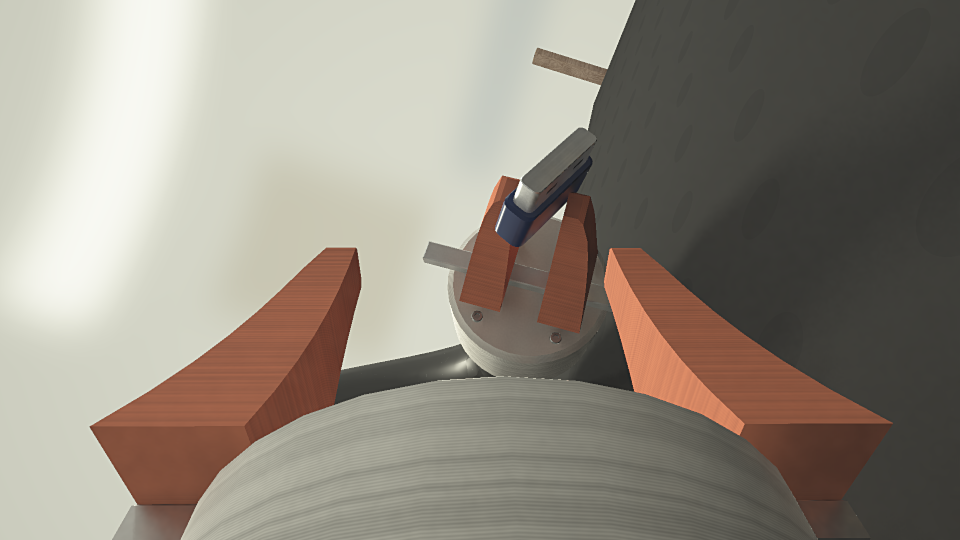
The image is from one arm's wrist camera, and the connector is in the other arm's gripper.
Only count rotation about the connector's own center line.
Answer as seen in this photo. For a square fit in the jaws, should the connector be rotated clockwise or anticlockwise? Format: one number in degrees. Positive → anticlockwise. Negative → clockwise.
23.8
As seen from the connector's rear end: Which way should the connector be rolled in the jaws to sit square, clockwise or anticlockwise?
clockwise
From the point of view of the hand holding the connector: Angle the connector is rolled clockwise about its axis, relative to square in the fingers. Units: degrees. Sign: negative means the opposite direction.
-23.8
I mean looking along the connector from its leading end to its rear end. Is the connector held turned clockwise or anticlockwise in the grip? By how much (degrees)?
clockwise, 23.8°
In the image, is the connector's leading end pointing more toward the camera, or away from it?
toward
